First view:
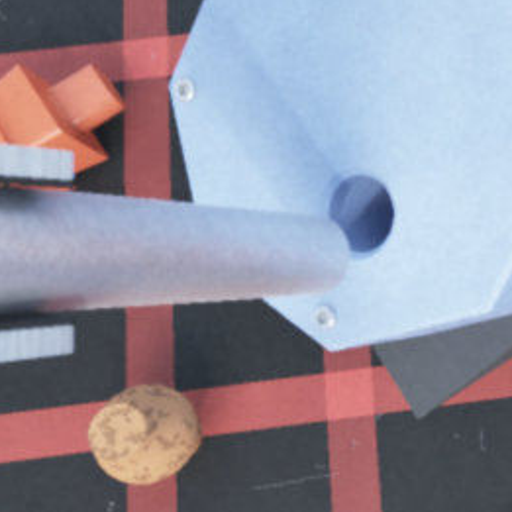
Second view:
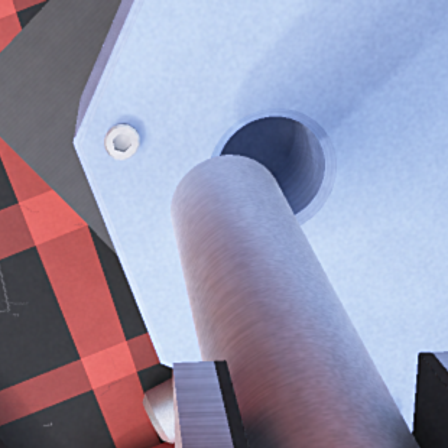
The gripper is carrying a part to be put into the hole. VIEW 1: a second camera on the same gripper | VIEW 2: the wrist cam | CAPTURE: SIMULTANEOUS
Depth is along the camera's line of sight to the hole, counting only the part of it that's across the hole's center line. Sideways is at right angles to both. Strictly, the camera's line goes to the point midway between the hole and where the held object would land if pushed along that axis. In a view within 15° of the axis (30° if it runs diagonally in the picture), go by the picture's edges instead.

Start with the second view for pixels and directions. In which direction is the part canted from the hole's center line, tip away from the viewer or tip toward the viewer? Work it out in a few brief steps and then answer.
If it were straight, the part would be seen about 18° from end-on
It's seen about 23° from end-on
Its rear end leans 23 - 18 = 5° away from the viewer, so its tip points toward the viewer
=> Toward
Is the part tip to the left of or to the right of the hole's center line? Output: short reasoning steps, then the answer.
Tip at (223, 203), hole at (272, 173)
Gap along the axis ≈ 12.1 mm
Pushed straight in, it lands at (215, 182)
Its miss has a component of 54.5 px to the left
Scale that way ≈ 6.39 px/mm
Offset = 54.5 / 6.39 = 8.5 mm
=> Left
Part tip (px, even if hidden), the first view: (320, 254)
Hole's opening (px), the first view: (356, 213)
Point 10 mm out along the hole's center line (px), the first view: (325, 211)
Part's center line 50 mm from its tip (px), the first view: (110, 251)
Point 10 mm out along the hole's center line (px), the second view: (282, 190)
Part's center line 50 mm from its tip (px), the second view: (289, 382)
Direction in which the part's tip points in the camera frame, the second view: [0.01, -0.50, 0.87]
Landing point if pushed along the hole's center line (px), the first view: (358, 254)
